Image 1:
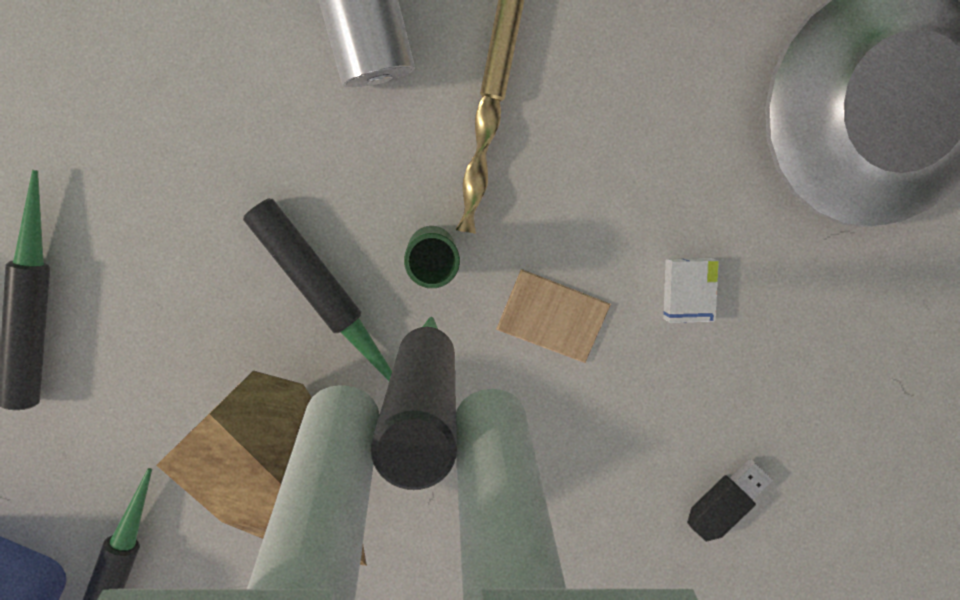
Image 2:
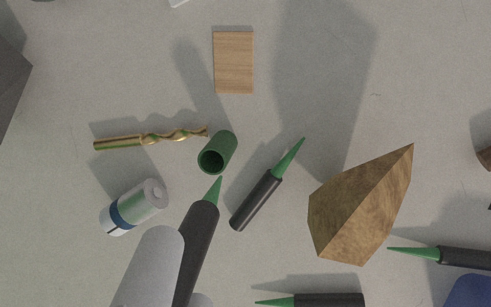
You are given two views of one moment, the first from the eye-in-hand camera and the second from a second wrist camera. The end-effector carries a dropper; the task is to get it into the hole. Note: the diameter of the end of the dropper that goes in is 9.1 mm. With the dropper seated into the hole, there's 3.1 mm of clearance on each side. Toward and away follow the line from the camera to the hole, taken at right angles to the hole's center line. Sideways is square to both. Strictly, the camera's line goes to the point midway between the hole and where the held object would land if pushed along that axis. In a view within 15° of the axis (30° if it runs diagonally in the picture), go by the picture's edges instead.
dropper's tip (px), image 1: (431, 319)
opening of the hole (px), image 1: (432, 261)
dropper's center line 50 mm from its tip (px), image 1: (423, 374)
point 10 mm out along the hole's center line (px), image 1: (432, 265)
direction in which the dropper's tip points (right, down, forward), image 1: [-0.04, -0.21, 0.98]
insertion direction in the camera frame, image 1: [-0.07, -0.19, 0.98]
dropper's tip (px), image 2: (220, 176)
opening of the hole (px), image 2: (211, 161)
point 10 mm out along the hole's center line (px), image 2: (207, 168)
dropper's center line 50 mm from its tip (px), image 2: (194, 236)
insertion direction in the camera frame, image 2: [0.17, -0.37, 0.91]
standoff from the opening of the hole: 28 mm
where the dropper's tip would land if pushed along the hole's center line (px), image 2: (232, 156)
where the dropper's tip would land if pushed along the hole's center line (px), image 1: (431, 301)
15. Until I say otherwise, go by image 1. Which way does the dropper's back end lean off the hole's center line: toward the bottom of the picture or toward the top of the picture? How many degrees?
down, 1 degree
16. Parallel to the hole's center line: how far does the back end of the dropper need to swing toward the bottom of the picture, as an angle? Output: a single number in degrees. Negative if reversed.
-1
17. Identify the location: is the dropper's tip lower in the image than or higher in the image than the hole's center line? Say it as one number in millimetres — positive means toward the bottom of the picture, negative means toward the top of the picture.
14
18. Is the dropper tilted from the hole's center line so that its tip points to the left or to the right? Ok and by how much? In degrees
right, 2 degrees
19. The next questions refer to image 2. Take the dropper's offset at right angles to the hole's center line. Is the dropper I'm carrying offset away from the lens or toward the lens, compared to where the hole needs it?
It's offset toward the lens.
